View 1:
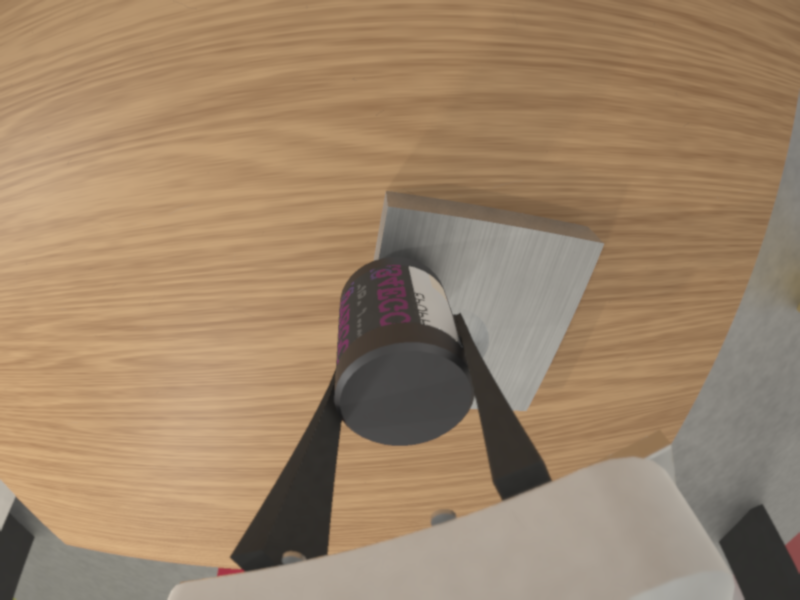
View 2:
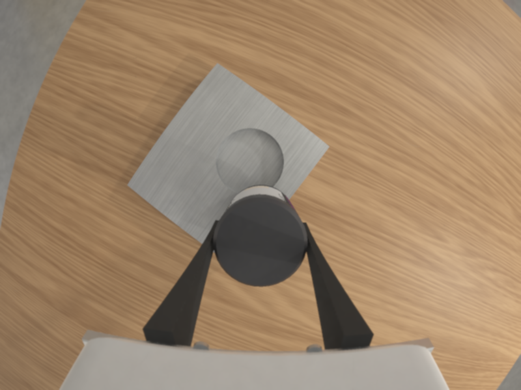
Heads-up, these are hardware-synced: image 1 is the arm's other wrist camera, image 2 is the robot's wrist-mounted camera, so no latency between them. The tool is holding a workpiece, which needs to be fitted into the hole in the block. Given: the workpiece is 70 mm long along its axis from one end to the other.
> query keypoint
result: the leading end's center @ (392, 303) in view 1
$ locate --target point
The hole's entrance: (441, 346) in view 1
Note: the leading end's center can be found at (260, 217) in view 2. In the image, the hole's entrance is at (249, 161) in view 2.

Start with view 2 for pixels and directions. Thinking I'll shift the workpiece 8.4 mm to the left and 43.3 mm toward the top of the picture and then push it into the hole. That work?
No. Tilt the workpiece's rear end 2° to the right and 3° toward the top of the picture, pivoting on its leading end. Then make that move, and slide it straight in.
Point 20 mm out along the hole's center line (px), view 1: (447, 370)
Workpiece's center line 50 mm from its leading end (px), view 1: (401, 367)
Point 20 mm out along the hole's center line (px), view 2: (249, 161)
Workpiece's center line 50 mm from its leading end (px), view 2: (260, 235)
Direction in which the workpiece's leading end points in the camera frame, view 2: [0.01, -0.13, 0.99]
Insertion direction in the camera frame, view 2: [-0.03, -0.09, 1.00]
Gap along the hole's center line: 6.6 mm
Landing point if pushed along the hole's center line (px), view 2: (260, 216)
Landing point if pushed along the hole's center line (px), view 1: (392, 295)
